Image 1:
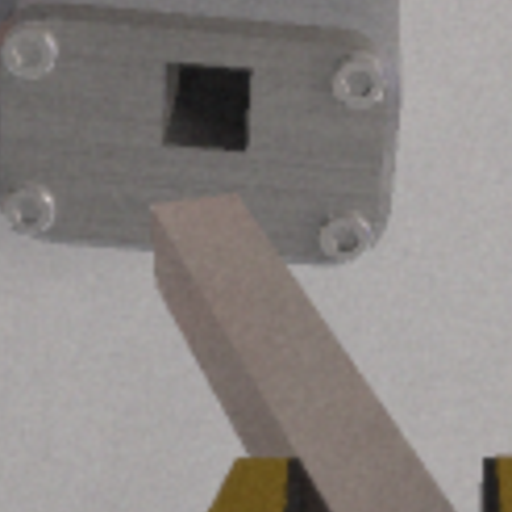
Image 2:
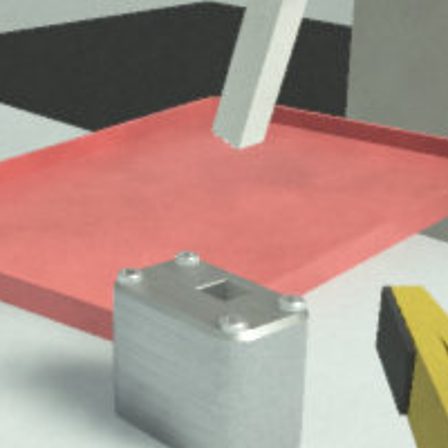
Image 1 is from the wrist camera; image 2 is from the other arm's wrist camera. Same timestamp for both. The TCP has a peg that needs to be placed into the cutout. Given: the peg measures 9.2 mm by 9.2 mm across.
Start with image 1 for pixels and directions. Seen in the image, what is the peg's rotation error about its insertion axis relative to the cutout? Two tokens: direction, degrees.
anticlockwise 5.4
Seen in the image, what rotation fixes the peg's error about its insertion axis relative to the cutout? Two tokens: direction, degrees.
clockwise 5.4
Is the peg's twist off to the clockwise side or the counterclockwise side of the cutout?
counterclockwise
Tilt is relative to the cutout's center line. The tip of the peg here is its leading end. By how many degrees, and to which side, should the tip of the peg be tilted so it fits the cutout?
18.7° to the right
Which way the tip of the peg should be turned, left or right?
It should be turned to the right.
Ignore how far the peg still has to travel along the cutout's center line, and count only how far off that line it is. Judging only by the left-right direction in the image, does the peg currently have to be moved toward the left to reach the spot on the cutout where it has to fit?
Yes
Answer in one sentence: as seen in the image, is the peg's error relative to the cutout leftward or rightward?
Its error is rightward.
